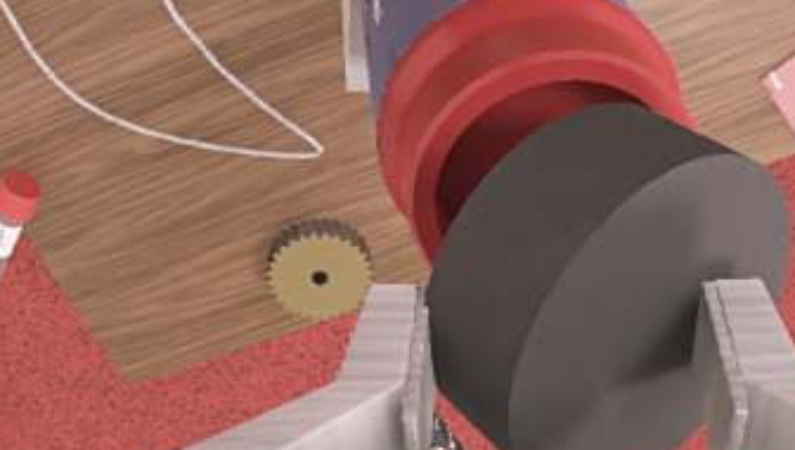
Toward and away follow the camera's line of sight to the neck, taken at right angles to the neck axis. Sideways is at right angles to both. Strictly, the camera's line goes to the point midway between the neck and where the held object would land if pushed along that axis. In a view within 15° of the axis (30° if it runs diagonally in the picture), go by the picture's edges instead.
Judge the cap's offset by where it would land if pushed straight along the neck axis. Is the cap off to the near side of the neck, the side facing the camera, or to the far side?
far

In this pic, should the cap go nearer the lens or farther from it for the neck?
Nearer

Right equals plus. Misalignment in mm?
-2.9 mm

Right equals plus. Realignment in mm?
2.9 mm

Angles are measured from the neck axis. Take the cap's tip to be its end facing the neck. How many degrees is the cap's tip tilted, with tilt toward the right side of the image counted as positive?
-25°

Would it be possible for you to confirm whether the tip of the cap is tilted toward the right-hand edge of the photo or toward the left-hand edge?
It is tilted toward the left-hand edge.
